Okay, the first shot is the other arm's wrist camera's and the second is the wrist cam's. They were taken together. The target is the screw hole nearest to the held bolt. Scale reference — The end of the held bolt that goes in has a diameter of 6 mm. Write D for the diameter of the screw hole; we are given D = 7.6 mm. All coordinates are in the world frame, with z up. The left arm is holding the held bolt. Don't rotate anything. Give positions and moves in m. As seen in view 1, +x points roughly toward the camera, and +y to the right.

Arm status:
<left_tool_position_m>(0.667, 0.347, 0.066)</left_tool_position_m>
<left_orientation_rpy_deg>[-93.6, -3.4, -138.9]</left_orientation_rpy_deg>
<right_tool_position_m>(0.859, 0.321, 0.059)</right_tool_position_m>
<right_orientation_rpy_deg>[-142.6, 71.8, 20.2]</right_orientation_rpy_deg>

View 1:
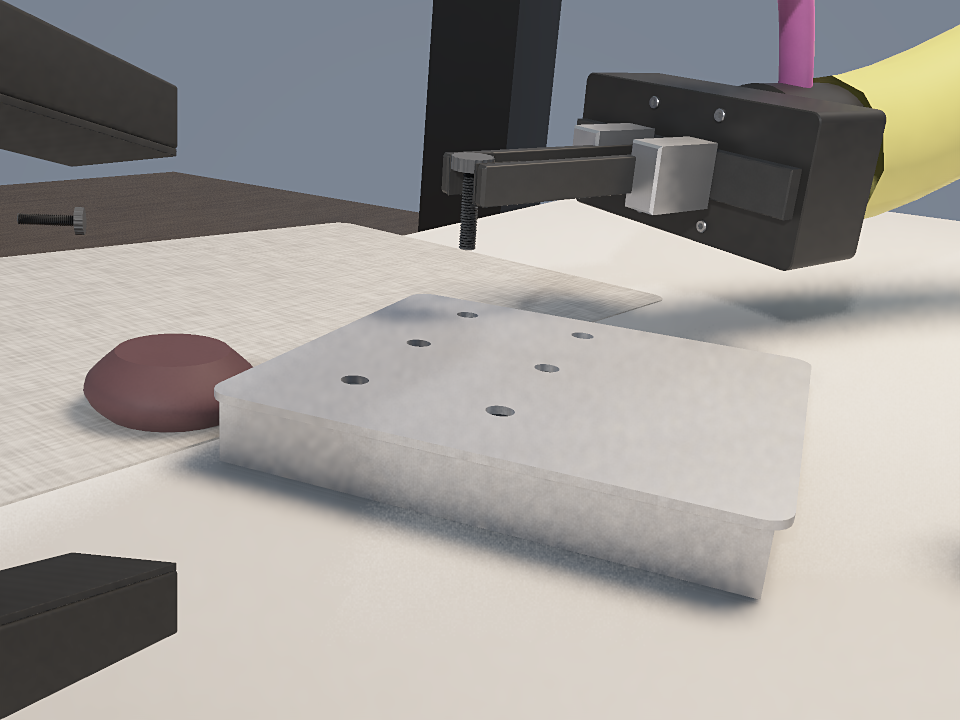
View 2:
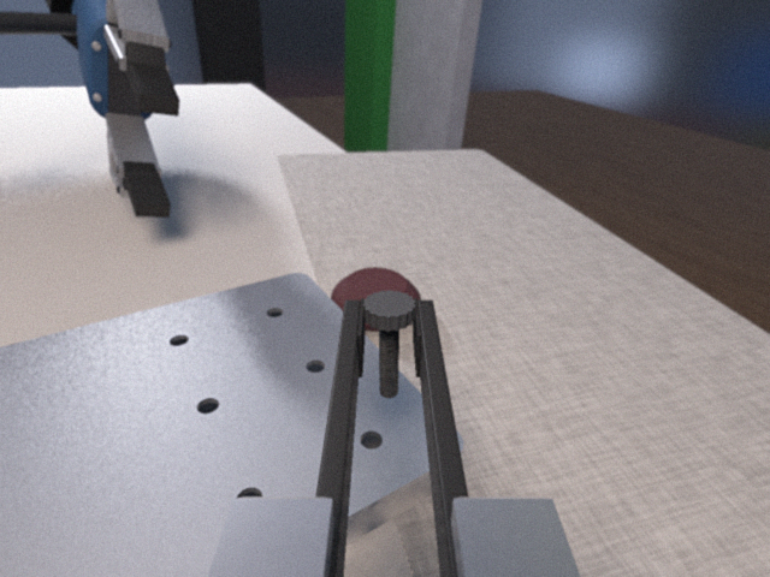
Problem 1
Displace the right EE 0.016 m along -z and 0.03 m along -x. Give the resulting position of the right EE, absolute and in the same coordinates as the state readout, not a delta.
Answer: (0.829, 0.321, 0.043)

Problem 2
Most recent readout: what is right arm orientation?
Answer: [-142.6, 71.8, 20.2]
